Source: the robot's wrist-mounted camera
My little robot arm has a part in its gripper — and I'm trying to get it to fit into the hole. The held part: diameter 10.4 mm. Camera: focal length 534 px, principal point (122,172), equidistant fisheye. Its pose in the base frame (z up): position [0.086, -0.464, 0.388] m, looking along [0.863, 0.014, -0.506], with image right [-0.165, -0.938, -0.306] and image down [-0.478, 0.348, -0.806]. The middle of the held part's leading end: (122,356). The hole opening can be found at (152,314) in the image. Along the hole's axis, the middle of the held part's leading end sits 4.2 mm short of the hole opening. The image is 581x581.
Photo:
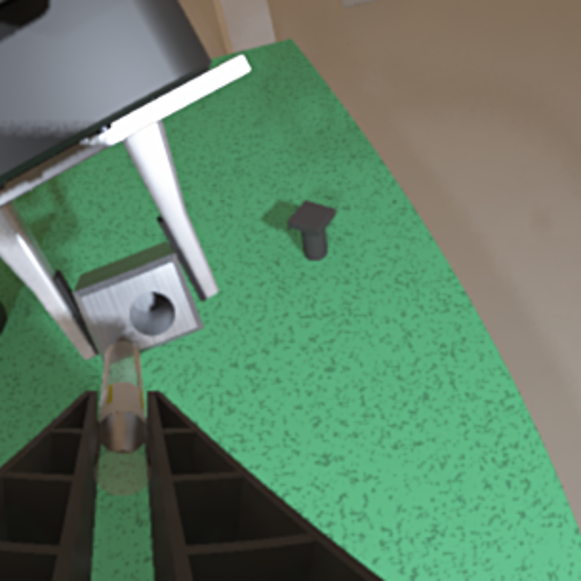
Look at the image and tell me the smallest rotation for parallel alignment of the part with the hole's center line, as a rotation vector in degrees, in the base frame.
[0, 0, 0]
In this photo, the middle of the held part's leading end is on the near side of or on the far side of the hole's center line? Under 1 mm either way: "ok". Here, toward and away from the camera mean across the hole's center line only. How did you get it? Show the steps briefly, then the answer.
Tip at (122,356), hole at (152,314)
Gap along the axis ≈ 4.2 mm
Pushed straight in, it lands at (122,351)
Its miss has a component of 34.5 px to the far side
Scale that way ≈ 3.12 px/mm
Offset = 34.5 / 3.12 = 11.1 mm
Answer: far side
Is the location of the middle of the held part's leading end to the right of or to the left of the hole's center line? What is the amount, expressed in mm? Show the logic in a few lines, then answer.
Tip at (122,356), hole at (152,314)
Gap along the axis ≈ 4.2 mm
Pushed straight in, it lands at (122,351)
Its miss has a component of 33.1 px left
Scale that way ≈ 3.32 px/mm
Offset = 33.1 / 3.32 = 10.0 mm
Answer: left, 10.0 mm
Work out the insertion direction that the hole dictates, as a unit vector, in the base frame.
[0.86, 0.01, -0.51]
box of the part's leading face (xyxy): [106, 341, 138, 370]
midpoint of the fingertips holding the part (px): (122,426)
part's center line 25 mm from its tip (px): (122,388)
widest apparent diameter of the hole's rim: 47 px
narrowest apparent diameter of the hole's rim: 44 px
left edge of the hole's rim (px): (129,316)
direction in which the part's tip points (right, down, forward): [0.00, 0.00, 1.00]
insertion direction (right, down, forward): [0.00, 0.00, 1.00]
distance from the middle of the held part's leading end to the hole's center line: 14.9 mm
